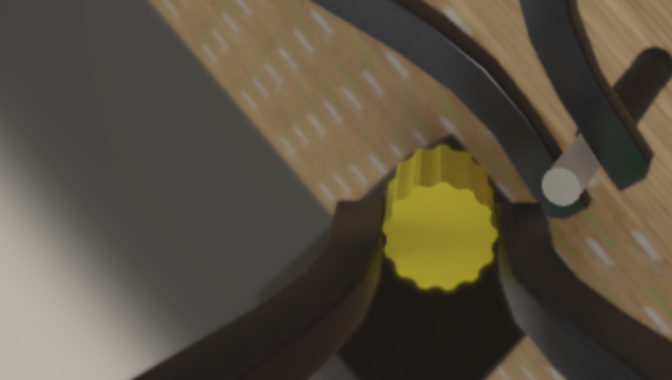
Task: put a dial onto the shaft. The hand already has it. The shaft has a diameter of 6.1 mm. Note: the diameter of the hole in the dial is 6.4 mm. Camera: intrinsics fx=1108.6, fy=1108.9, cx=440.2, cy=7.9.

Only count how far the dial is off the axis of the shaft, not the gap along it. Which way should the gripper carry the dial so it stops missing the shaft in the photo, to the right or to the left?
It should carry it to the right.

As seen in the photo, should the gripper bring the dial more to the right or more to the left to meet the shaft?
It should bring it more to the right.

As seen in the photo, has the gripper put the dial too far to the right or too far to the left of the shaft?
It has put it too far to the left.

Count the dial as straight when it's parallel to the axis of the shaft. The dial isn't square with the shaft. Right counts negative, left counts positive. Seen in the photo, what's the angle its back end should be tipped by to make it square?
21°
